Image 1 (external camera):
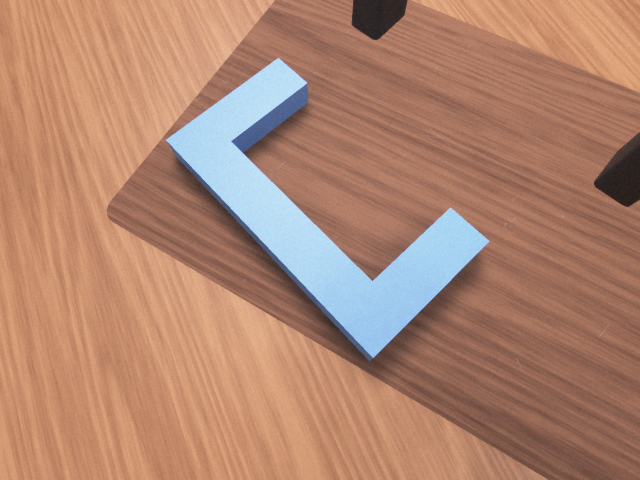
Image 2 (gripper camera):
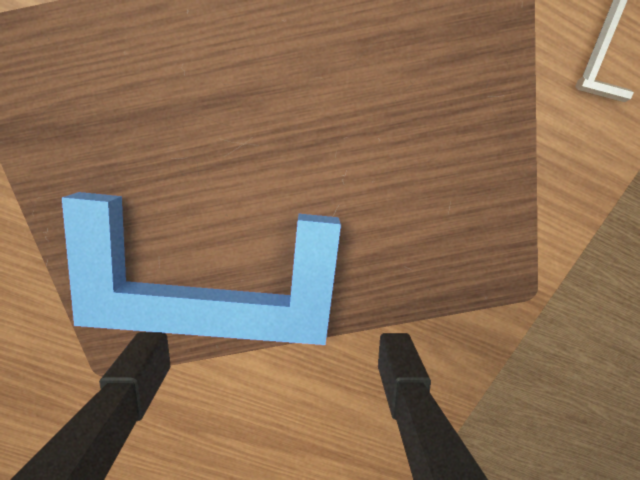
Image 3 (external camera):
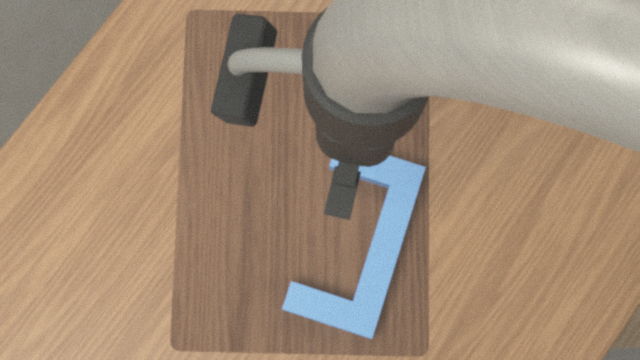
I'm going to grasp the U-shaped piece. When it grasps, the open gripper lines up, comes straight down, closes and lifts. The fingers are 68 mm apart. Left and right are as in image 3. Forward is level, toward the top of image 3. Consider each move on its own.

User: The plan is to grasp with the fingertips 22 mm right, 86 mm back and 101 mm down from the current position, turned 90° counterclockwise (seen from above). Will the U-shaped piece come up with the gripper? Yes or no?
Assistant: Yes

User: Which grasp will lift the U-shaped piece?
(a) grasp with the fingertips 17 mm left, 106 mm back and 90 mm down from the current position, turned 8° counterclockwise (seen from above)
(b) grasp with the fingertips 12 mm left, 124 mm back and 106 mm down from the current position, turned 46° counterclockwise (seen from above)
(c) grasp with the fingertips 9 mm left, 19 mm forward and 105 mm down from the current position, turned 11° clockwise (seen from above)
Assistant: (c)

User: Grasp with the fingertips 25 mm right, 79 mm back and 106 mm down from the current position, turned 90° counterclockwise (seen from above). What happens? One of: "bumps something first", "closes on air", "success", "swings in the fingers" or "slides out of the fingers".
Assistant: success

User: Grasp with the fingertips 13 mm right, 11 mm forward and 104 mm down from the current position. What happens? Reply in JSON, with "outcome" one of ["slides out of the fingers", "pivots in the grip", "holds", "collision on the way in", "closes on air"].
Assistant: {"outcome": "holds"}

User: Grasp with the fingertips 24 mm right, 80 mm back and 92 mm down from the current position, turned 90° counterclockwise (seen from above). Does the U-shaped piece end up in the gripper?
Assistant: No.

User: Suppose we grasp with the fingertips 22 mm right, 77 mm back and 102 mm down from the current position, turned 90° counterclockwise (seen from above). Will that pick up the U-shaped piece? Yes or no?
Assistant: Yes
